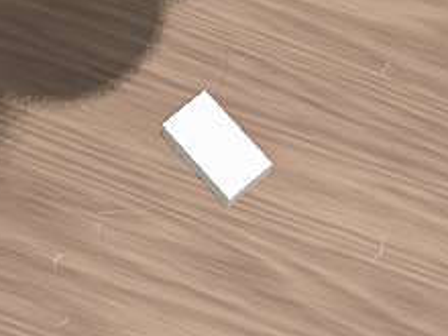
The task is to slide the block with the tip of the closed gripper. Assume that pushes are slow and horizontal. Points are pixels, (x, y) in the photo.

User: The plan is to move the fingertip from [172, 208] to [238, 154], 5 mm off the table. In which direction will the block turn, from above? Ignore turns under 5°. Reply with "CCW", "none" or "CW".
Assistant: CCW
